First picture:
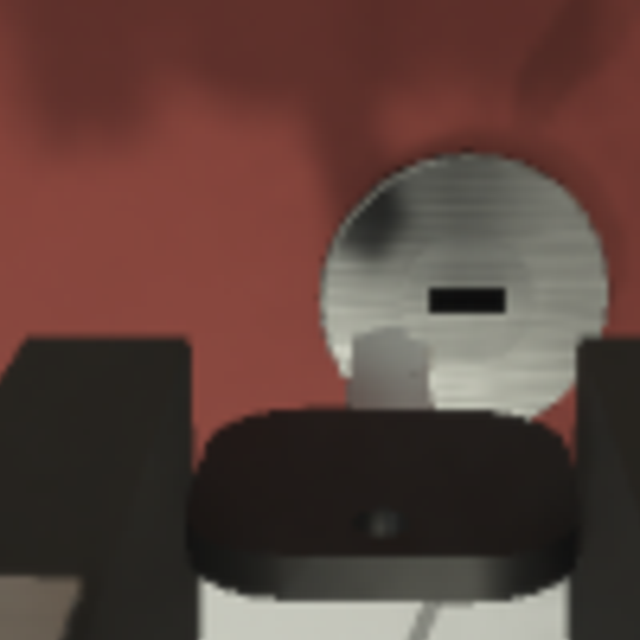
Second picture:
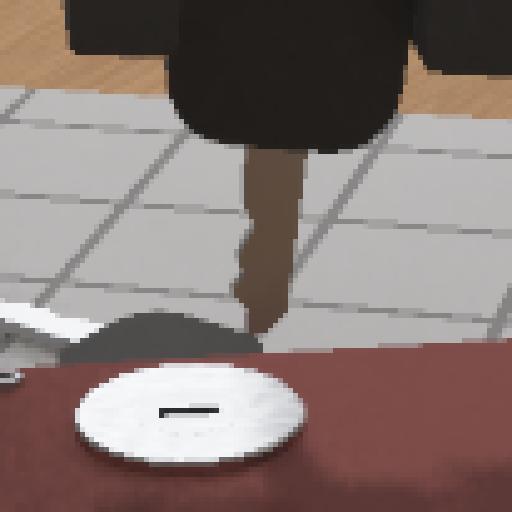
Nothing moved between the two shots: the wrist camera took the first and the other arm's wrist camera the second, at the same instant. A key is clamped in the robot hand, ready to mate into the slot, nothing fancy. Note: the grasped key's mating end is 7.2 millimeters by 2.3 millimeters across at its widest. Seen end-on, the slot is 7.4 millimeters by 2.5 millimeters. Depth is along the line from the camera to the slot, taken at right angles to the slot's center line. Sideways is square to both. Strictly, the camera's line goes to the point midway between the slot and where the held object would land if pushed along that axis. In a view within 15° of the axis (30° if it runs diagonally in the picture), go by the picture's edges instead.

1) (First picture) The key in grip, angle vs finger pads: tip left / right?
Right

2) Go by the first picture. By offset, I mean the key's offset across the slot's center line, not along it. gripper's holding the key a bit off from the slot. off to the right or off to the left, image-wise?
to the left
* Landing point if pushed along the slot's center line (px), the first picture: (384, 312)
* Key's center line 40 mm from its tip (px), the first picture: (382, 521)
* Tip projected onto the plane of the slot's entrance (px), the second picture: (254, 403)
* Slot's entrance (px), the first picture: (467, 300)
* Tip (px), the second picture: (253, 332)

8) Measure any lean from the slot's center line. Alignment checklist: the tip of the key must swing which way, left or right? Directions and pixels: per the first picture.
left
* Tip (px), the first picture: (394, 339)
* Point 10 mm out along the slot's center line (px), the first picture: (484, 329)
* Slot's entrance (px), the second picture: (189, 410)
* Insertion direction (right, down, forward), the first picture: [-0.10, -0.31, 0.95]

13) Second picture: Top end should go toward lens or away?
toward

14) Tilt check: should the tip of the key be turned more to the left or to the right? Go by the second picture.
right
